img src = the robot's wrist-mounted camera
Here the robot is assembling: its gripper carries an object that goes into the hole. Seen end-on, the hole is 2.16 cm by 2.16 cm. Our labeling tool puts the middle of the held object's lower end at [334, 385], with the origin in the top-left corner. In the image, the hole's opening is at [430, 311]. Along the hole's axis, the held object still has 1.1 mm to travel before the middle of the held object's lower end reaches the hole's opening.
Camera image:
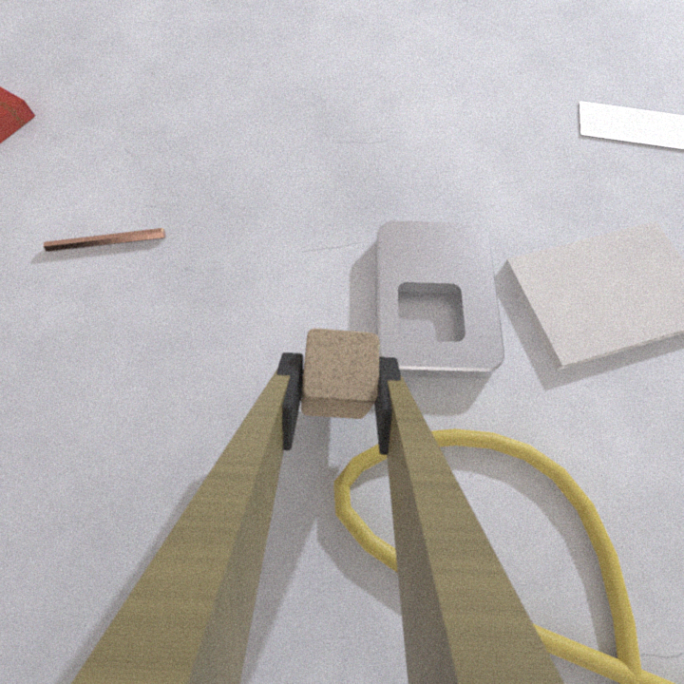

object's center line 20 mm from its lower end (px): [342, 364]
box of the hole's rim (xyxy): [397, 281, 466, 342]
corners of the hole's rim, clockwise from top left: [397, 281], [460, 283], [466, 342], [399, 340]
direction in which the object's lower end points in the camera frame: [-0.11, 0.37, 0.92]
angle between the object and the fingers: 46.0 degrees
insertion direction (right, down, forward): [-0.02, 0.39, 0.92]
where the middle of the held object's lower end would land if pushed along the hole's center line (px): [334, 386]
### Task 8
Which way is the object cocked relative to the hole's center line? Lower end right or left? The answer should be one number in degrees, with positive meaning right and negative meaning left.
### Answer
-5.3
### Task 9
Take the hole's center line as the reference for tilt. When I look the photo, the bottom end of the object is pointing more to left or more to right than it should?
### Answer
left
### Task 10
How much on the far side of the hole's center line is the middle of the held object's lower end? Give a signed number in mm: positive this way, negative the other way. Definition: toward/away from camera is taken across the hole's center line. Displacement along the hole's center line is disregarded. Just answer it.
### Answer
-34.3
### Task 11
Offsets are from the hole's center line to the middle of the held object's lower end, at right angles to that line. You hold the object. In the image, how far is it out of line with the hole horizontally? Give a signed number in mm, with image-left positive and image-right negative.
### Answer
+22.6 mm
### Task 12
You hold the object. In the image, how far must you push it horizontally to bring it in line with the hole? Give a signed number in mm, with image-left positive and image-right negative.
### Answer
-22.6 mm
